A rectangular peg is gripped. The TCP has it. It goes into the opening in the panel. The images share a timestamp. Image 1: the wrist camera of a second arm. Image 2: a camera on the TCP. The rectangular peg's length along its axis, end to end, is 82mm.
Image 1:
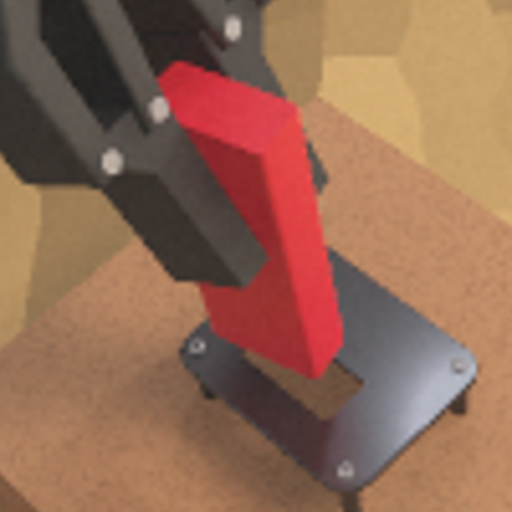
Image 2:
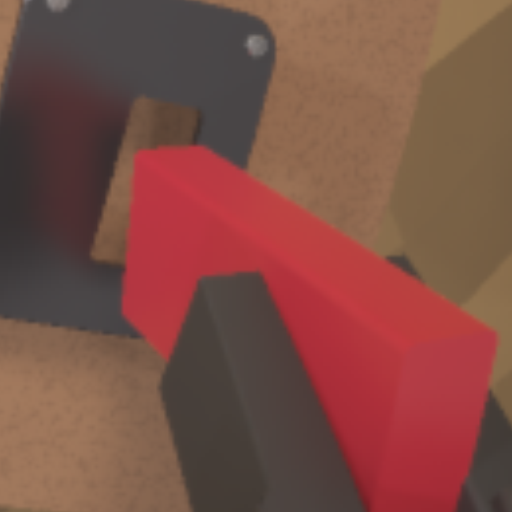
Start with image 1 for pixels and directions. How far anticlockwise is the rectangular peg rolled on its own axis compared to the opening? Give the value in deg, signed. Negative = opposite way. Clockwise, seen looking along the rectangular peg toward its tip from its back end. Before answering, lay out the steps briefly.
Across its tip, its midline runs from (262, 356) to (293, 313)
Matched to the opening, that would run from (257, 353) to (298, 316)
So it's rolled about 13° anticlockwise
Final answer: 13
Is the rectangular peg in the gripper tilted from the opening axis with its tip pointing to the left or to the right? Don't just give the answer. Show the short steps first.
Tip at (278, 335)
50 mm back along its center line: (243, 207)
If it were straight, that would be at (251, 204)
The difference has a component of 8.6 px to the left
At about 4.64 px/mm, that's 8.6 / 4.64 = 1.9 mm
Its back end leans asin(1.9 / 50) = 2° that way, so its tip points to the right
Final answer: right
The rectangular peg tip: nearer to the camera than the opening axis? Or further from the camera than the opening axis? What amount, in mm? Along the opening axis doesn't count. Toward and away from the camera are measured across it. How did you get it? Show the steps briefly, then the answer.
Image 1: tip at (278, 335), opening at (301, 367)
Image 2: tip at (164, 232), opening at (148, 186)
Let g be the gap along the axis, d the offset away from image 1's camera, and s the offset to the right in image 1
s ≈ -4.0 mm
In image 1 it looks 8.8 mm out along the axis: 0.55 g + 0.83 d + 0.01 s = 8.8
In image 2 it looks 4.7 mm across the axis (down is positive): 0.98 d - 0.2 s = 4.7
Solving: g = 10.1 mm, d = 4.0 mm
Final answer: further, 4.0 mm
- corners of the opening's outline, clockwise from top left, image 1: (237, 350), (279, 314), (367, 383), (325, 422)
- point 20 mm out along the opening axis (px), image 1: (292, 321)
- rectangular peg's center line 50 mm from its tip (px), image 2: (302, 348)
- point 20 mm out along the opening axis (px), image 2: (190, 218)
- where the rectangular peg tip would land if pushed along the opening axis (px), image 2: (144, 216)
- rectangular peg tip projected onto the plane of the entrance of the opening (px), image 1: (283, 357)
